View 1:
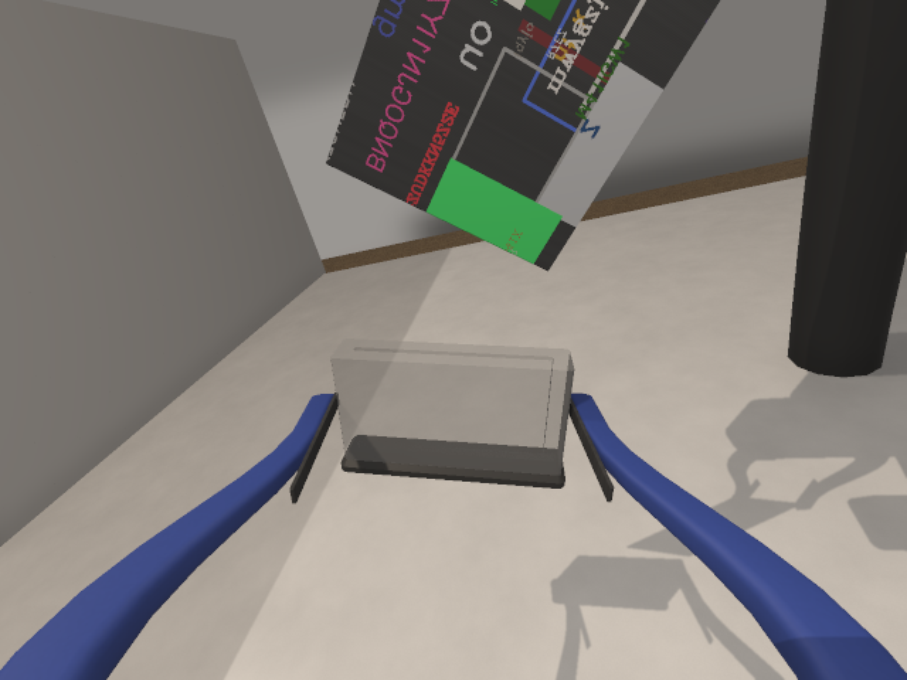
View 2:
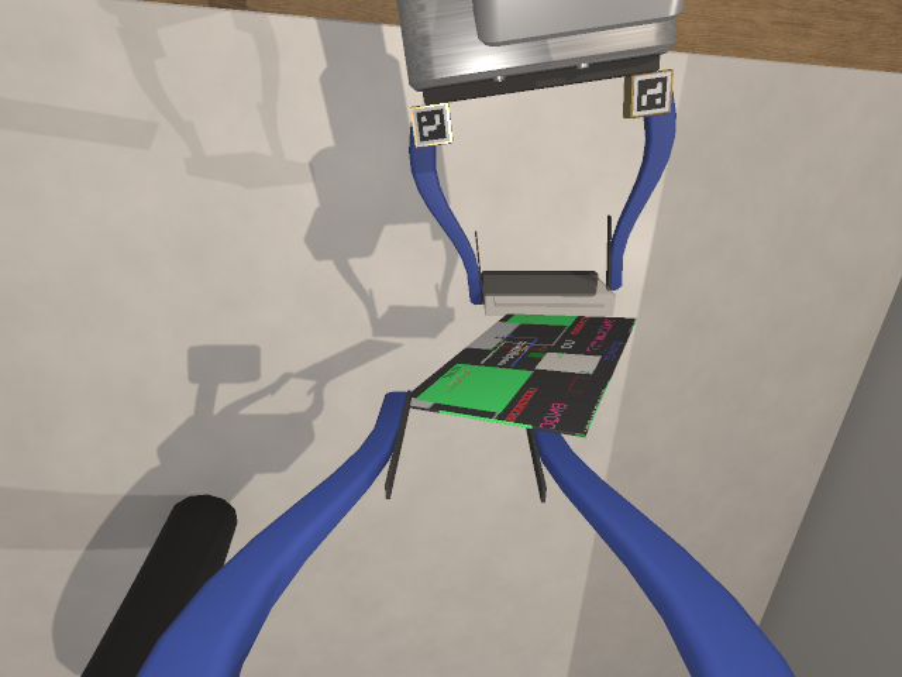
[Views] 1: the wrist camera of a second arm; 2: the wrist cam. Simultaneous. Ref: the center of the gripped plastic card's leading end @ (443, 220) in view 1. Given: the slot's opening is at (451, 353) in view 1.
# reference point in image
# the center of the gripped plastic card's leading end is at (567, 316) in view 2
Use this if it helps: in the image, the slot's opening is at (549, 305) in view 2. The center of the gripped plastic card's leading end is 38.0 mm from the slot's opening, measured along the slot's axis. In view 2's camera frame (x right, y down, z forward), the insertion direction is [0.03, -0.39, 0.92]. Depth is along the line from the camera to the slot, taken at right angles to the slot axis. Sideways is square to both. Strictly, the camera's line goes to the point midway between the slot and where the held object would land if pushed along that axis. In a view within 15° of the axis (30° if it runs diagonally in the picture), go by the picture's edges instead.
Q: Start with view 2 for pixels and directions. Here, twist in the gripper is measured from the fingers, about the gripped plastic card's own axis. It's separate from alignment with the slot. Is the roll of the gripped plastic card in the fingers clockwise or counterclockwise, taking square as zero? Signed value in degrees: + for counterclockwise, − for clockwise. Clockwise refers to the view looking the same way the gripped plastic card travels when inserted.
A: 7.7

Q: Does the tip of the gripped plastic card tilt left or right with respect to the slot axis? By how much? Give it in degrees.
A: Right, 22.6 degrees

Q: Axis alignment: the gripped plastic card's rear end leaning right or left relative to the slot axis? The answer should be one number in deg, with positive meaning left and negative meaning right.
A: 22.6

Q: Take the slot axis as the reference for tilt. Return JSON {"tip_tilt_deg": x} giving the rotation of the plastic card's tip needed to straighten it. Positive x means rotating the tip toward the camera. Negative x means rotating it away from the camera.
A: {"tip_tilt_deg": 14.8}

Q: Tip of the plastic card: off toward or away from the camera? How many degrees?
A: Away, 14.8°

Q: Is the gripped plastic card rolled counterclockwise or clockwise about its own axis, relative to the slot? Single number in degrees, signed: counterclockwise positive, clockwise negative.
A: 7.8

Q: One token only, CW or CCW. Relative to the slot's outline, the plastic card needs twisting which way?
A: CW

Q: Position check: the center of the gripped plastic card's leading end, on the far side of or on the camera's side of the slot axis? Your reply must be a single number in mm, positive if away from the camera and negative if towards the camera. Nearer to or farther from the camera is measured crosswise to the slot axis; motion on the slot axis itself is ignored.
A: -7

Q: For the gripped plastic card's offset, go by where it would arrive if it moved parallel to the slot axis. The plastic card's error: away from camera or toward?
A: Toward the camera.
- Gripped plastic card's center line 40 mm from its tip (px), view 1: (539, 23)
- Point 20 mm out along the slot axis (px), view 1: (450, 284)
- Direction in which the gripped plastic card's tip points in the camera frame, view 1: [-0.44, 0.78, 0.44]
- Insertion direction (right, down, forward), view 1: [0.01, 0.90, 0.44]
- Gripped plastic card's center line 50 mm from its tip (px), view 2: (526, 364)
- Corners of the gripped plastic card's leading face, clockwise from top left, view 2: (510, 313), (632, 317), (632, 319), (510, 315)
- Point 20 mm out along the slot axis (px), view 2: (556, 319)
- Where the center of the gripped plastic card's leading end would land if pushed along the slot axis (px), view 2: (551, 289)
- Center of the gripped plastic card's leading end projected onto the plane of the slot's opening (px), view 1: (446, 368)
